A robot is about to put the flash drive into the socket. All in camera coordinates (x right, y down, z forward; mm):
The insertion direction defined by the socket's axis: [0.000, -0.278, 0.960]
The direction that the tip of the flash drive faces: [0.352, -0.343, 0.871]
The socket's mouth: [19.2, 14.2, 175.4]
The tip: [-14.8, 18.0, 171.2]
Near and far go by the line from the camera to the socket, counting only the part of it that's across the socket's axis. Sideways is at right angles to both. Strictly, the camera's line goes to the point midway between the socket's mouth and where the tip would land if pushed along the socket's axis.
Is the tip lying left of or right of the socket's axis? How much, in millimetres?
left, 34 mm
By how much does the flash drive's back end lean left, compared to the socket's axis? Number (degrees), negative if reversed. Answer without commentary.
+20.8
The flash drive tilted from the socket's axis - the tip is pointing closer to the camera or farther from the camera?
closer
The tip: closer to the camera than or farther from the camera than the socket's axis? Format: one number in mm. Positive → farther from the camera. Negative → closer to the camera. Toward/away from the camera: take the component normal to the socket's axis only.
+1
